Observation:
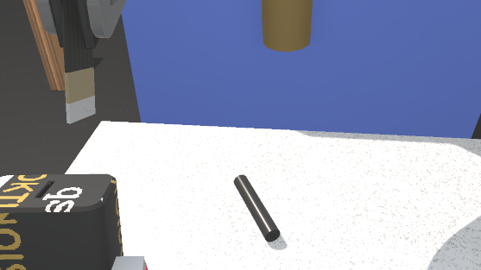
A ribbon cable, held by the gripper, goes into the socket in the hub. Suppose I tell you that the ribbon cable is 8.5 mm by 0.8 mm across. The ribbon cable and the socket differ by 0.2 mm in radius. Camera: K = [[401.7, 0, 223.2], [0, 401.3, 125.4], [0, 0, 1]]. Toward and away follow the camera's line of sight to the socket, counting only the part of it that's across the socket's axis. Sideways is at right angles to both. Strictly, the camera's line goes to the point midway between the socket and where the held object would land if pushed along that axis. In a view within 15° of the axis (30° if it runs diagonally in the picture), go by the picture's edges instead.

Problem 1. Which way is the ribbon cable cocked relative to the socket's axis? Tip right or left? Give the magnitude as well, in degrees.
left, 3.8°
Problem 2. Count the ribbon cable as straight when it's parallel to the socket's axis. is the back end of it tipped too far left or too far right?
right
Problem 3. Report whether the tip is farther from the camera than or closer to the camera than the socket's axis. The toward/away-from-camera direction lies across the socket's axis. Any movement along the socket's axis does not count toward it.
closer
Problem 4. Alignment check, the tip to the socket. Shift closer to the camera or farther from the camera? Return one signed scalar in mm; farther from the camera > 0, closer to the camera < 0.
16.9
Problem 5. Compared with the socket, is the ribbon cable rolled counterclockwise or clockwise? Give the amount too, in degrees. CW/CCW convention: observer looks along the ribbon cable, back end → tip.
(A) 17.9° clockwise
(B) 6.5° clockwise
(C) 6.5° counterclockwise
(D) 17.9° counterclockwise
A
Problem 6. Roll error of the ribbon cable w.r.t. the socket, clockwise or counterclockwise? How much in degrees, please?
clockwise, 17.9°
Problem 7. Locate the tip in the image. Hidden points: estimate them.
(81, 118)
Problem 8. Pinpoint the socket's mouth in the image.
(45, 188)
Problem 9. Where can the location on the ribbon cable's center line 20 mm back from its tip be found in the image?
(77, 17)
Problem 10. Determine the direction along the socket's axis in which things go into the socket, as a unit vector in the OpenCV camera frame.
[0.01, 0.95, 0.31]
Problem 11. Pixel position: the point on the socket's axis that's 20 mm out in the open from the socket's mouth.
(33, 112)
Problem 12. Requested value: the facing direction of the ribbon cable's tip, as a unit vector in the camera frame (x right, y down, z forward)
[-0.06, 0.96, 0.29]
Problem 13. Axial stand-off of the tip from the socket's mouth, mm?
21.9 mm
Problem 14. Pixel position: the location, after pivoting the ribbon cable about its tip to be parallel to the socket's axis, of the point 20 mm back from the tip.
(69, 17)
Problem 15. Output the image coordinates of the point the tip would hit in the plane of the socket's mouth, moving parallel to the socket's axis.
(92, 212)
